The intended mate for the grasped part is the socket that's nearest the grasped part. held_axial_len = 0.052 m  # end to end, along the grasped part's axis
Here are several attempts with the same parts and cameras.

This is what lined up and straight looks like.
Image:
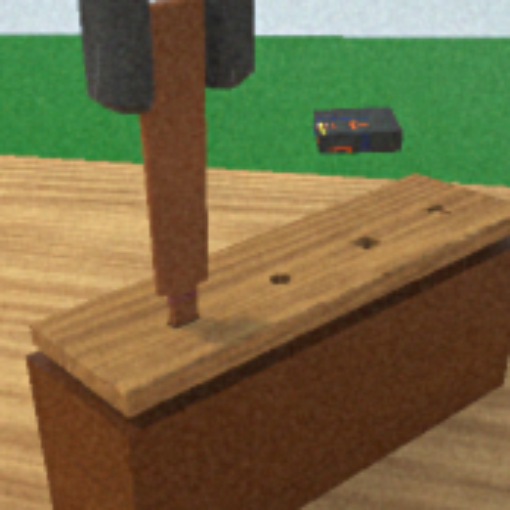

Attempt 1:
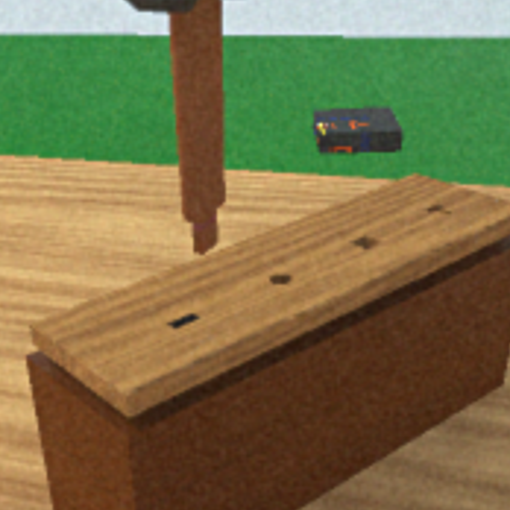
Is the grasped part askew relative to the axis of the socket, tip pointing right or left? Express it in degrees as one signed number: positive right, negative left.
1
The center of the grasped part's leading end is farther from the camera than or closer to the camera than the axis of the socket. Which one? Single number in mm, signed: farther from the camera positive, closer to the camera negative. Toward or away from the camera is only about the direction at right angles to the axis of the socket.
3.1
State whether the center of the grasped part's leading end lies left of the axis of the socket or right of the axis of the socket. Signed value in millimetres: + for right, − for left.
4.4
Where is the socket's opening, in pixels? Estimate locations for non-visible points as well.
[183, 321]
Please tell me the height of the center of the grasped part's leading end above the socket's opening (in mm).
12.4 mm

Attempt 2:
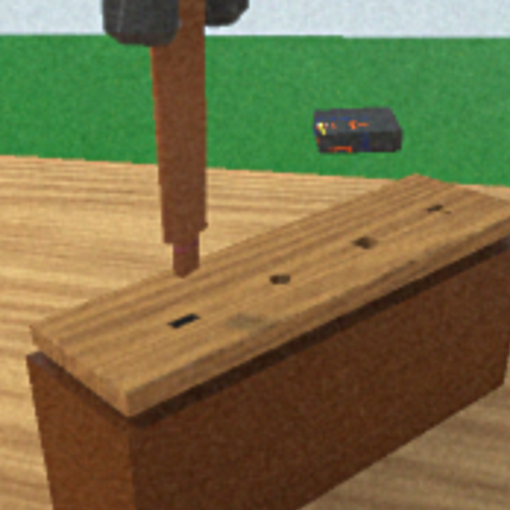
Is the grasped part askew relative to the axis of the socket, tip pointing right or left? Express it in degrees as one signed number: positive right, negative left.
0
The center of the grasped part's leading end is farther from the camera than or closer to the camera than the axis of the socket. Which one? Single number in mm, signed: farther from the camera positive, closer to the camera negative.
3.3
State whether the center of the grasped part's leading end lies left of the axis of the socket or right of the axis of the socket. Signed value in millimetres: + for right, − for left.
1.0
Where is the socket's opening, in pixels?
[183, 321]
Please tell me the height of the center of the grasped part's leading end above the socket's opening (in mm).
8.0 mm

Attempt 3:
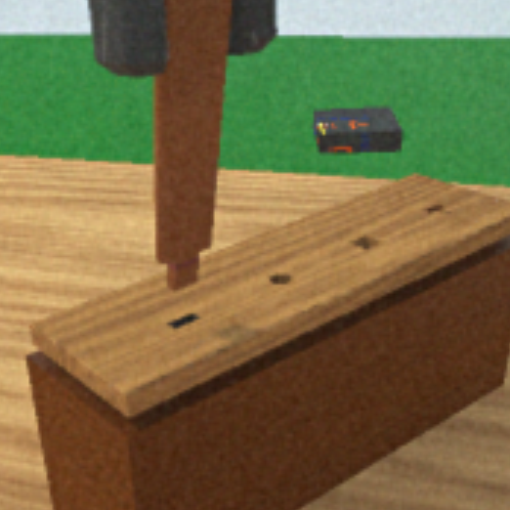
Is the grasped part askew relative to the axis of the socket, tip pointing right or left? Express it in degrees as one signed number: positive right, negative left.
-4
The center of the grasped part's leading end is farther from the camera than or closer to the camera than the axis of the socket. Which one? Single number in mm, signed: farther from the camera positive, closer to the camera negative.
-0.1
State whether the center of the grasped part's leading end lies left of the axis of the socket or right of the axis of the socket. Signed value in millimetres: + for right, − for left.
0.1
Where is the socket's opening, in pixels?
[183, 321]
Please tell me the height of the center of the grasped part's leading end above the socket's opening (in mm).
7.3 mm

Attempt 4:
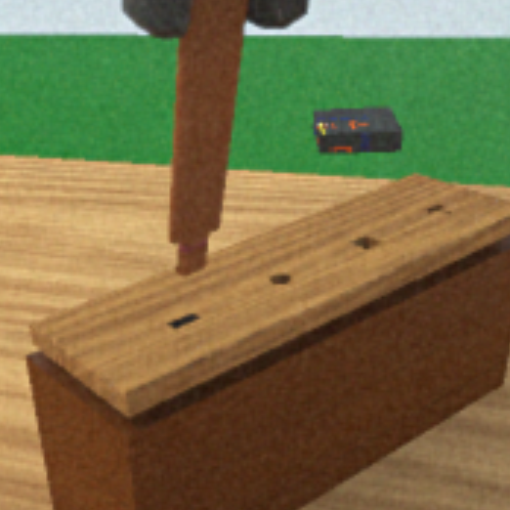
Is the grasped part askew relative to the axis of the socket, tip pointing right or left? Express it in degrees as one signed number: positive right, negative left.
-7
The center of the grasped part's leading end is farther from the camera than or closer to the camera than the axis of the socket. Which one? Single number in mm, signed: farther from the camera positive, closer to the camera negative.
-2.3
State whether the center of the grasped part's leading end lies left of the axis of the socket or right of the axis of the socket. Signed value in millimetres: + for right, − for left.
1.7
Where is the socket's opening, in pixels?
[183, 321]
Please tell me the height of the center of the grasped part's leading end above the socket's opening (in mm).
11.0 mm

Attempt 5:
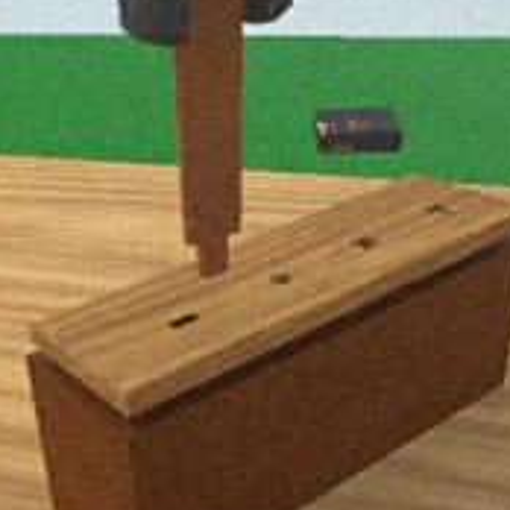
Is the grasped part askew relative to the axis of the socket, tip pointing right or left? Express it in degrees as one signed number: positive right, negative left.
0
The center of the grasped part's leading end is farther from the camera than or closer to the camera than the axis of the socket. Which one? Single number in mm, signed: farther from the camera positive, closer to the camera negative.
-0.3
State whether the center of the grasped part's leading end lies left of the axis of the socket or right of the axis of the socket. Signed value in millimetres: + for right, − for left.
5.5
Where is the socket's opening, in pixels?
[183, 321]
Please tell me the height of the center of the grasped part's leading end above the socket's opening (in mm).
9.2 mm
